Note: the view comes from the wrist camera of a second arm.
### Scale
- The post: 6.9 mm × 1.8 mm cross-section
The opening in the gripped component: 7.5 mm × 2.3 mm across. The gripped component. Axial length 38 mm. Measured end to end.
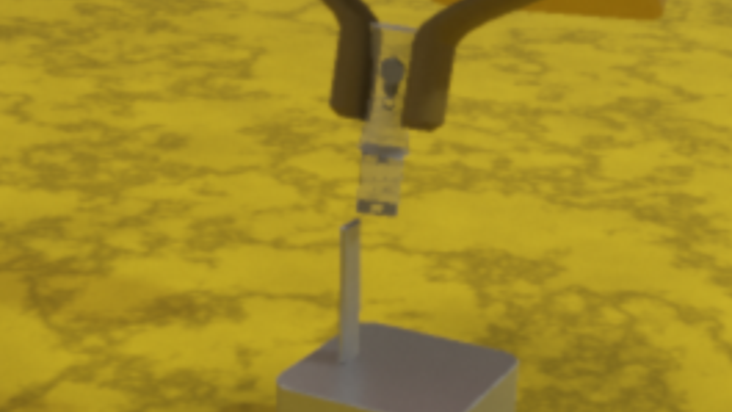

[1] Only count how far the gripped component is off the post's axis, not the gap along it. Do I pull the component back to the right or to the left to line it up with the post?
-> left
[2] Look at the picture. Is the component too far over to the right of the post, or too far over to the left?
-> right
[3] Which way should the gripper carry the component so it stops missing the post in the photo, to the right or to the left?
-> It should carry it to the left.
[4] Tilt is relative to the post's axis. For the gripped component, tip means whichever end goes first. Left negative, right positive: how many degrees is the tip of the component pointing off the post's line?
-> -5°
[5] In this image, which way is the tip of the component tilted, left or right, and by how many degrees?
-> Left, 5 degrees
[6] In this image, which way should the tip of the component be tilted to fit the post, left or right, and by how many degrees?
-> Right, 5 degrees
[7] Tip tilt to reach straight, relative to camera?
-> 5° away from the camera.
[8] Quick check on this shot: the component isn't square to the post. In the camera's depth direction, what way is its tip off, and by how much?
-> Toward the camera, 5°
